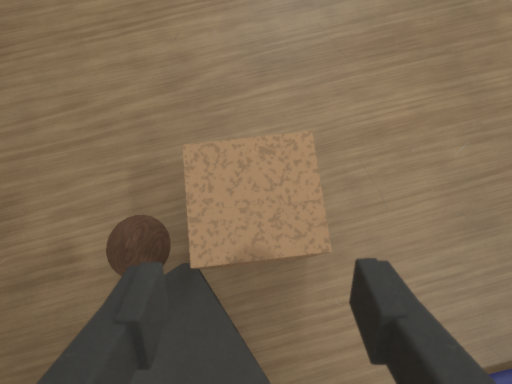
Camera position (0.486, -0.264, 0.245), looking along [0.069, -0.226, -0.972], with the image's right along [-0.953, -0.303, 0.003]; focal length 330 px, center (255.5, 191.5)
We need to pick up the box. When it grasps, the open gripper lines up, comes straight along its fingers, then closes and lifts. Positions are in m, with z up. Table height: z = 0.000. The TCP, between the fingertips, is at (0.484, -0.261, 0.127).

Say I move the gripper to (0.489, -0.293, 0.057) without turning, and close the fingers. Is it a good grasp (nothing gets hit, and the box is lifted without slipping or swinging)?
No.
